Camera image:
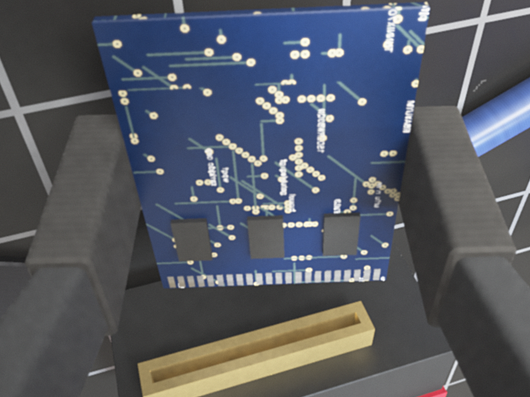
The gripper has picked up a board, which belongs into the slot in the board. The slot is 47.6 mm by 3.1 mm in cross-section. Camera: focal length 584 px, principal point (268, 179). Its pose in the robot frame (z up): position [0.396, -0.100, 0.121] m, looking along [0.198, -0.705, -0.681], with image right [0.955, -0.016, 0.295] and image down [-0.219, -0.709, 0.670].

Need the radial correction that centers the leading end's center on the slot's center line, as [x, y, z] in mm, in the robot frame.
[-5.2, 0.0, 4.4]
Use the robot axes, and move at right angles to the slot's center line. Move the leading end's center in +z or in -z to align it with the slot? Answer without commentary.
+z
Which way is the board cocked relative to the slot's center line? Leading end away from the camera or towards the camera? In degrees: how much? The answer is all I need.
towards, 2 degrees
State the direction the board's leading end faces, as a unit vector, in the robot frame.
[0.01, -1.00, 0.03]
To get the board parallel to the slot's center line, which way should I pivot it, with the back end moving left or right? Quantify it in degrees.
right, 1 degree
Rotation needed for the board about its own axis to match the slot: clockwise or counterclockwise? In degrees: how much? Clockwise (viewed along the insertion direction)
counterclockwise, 16 degrees
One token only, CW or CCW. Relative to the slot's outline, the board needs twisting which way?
CCW
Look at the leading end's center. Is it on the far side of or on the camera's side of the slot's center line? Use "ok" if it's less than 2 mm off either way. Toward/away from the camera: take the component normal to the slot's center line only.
far side
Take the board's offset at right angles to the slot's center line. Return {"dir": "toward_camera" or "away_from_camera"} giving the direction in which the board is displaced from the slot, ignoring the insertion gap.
{"dir": "away_from_camera"}
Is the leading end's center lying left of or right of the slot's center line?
right
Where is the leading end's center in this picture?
(274, 281)
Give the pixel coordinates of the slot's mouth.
(258, 346)
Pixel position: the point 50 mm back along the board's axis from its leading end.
(263, 79)
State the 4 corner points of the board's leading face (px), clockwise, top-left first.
(166, 282), (382, 274), (384, 280), (165, 288)
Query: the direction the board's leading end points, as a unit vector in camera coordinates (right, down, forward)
[0.04, 0.73, 0.68]
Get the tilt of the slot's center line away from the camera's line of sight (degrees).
29 degrees
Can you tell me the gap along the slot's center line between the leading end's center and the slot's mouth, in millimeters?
16 mm
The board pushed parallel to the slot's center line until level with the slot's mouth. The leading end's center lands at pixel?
(275, 322)
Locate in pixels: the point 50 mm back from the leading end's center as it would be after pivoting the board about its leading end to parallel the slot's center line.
(271, 84)
